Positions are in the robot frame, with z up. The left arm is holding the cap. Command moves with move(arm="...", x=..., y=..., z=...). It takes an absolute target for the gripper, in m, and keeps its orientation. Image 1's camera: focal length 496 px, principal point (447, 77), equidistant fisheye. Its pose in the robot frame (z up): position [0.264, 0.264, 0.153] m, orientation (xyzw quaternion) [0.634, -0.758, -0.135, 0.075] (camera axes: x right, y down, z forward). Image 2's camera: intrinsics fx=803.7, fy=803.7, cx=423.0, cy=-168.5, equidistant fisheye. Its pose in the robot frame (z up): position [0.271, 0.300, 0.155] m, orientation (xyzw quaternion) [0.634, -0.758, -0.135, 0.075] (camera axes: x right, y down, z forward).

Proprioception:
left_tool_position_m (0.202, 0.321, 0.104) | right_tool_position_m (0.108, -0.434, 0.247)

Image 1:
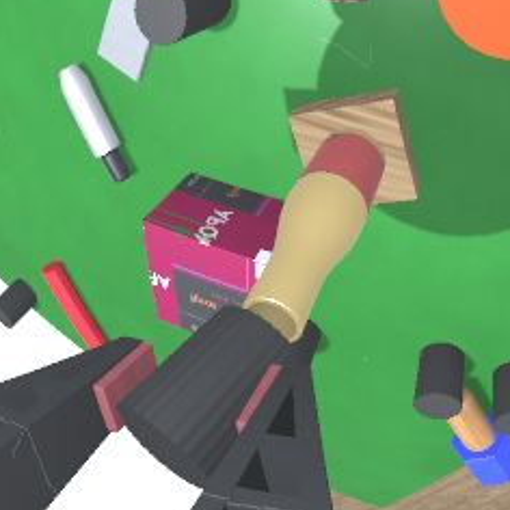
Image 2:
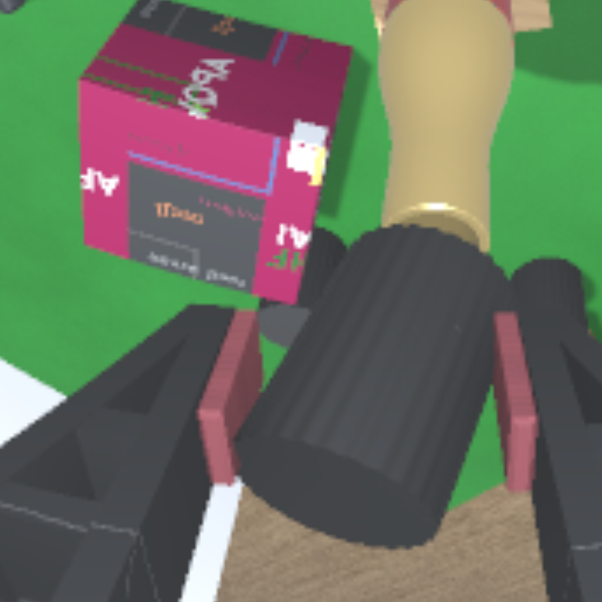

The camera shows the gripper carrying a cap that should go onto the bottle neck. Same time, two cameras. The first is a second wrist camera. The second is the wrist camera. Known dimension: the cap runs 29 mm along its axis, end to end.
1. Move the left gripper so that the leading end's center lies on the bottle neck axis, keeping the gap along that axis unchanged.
move(arm="left", x=0.202, y=0.321, z=0.104)
